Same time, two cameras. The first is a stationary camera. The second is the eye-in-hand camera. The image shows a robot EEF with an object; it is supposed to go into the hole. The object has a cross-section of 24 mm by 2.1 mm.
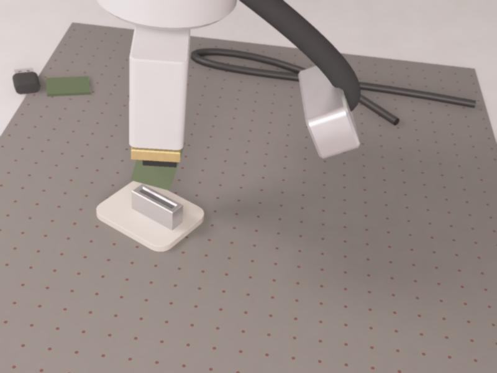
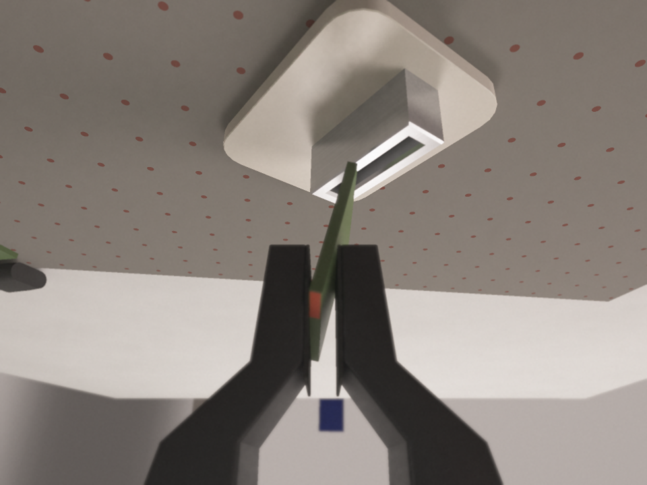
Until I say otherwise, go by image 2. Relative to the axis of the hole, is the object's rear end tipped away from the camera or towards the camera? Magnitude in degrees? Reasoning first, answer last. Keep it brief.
If it were straight, the object would be seen about 60° from end-on
It's seen about 45° from end-on
Its rear end leans 60 - 45 = 15° towards the camera, so its leading end points away from the camera
Answer: 15° towards
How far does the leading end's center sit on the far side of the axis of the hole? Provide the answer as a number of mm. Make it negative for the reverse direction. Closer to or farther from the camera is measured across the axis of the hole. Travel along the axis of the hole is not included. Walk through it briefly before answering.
Image 2: leading end at (348, 204), hole at (371, 171)
Image 1: leading end at (150, 184), hole at (157, 197)
Let g be the gap along the axis, d the offset away from image 2's camera, and s the offset to the right in image 2
s ≈ -5.0 mm
In image 2 it looks 6.9 mm out along the axis: 0.83 g + 0.56 d + 0.02 s = 6.9
In image 1 it looks -4.1 mm across the axis (right is positive): -1.0 d + 0.03 s = -4.1
Solving: g = 5.8 mm, d = 4.0 mm
Answer: 4.0
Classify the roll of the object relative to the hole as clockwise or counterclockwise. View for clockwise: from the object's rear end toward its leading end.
counterclockwise
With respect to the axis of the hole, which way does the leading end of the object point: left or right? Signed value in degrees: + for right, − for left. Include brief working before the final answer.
Leading end at (348, 204)
30 mm back along its center line: (316, 320)
If it were straight, that would be at (349, 340)
The difference has a component of 30.0 px left
At about 5.44 px/mm, that's 30.0 / 5.44 = 5.5 mm
Its rear end leans asin(5.5 / 30) = 11° that way, so its leading end points right
Answer: 11
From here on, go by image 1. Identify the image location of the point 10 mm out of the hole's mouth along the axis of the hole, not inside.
(157, 184)
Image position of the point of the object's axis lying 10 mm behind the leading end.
(154, 170)
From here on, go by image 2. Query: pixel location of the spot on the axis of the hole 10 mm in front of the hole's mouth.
(372, 211)
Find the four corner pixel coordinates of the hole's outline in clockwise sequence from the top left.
(329, 193), (408, 138), (420, 145), (340, 197)
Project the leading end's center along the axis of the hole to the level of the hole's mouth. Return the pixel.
(348, 182)
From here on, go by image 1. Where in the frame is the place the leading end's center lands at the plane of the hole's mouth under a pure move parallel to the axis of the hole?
(150, 192)
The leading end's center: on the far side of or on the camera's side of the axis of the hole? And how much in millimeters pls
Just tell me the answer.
4.9 mm to the far side
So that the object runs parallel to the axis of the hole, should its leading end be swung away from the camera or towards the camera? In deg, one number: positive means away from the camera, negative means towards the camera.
11
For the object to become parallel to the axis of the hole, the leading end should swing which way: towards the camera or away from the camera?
away
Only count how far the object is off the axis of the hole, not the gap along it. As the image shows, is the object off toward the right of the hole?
No
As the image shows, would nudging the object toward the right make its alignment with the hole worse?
No
